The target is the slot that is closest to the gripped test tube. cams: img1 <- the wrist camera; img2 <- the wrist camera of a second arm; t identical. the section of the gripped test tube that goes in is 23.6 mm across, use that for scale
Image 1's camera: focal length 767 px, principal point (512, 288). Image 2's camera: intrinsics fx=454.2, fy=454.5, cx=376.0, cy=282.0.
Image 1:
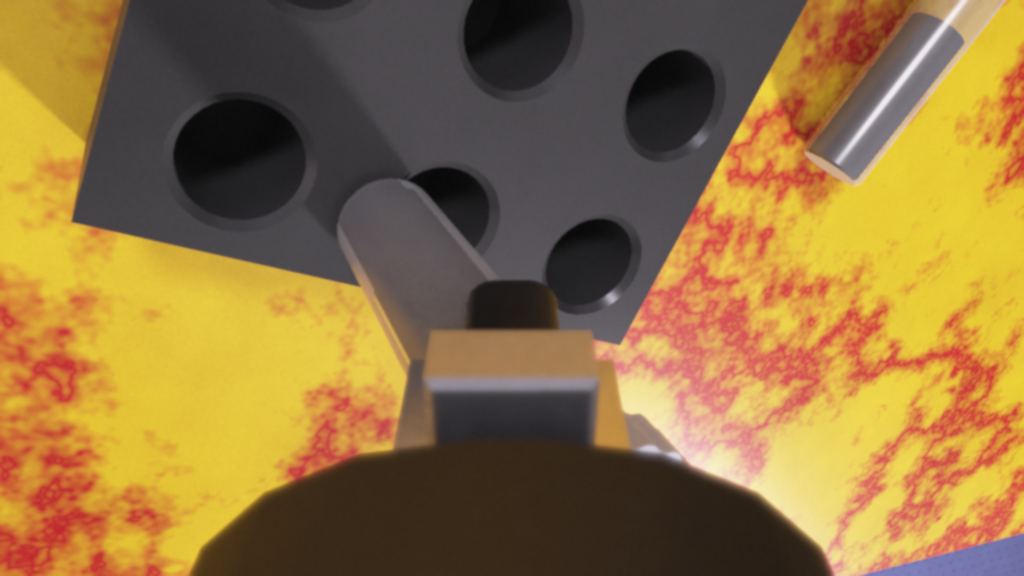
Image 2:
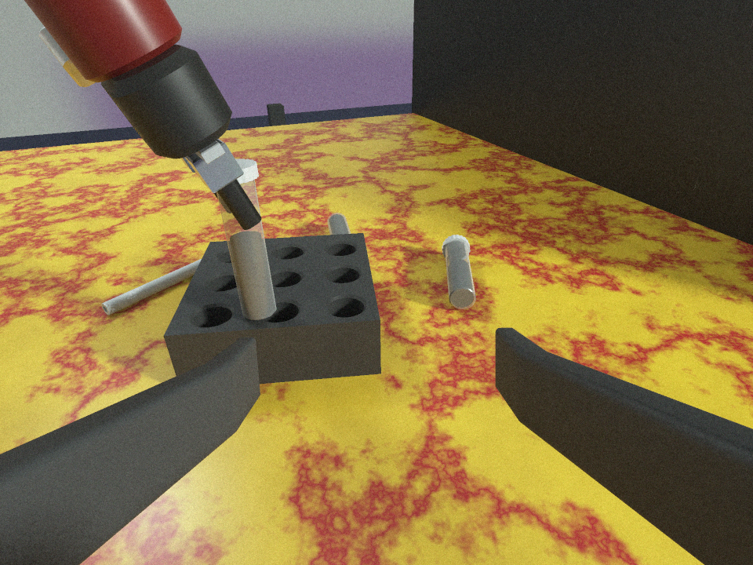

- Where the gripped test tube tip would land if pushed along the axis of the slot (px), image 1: (384, 221)
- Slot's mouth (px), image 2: (279, 310)

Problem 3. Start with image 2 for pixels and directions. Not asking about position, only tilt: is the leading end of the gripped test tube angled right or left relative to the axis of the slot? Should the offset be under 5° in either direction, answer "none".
none
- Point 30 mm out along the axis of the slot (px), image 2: (274, 273)
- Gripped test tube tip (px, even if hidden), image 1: (387, 225)

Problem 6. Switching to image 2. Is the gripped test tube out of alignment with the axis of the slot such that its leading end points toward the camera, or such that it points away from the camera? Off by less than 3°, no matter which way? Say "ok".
ok

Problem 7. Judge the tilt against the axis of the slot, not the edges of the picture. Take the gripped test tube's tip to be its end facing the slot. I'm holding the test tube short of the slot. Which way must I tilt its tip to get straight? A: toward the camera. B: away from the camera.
B
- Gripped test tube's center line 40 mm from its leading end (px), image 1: (439, 303)

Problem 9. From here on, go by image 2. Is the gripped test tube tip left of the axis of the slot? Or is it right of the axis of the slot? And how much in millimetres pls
Left, 13.9 mm

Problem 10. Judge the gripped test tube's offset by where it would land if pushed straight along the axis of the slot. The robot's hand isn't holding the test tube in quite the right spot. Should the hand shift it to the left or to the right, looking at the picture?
It should shift it to the right.
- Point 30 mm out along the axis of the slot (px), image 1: (485, 279)
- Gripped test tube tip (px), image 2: (259, 311)
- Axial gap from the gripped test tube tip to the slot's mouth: 2.2 mm
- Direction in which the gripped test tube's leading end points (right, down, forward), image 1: [-0.38, -0.44, 0.81]
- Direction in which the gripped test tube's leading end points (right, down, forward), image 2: [0.04, 0.88, 0.48]

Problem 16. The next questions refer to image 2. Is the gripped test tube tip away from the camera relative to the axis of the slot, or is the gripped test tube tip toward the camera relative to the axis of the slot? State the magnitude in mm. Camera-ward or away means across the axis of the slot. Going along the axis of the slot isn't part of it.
Toward, 1.2 mm

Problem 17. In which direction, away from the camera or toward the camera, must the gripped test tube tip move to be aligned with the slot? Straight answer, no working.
Away
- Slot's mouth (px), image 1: (441, 222)
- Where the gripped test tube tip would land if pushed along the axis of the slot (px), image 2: (260, 314)

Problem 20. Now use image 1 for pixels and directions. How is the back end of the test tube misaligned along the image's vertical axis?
Tilted up

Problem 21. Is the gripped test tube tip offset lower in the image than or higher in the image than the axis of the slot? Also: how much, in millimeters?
Higher, 2.7 mm

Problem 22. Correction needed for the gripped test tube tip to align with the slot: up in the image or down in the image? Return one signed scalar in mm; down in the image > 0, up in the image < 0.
2.7
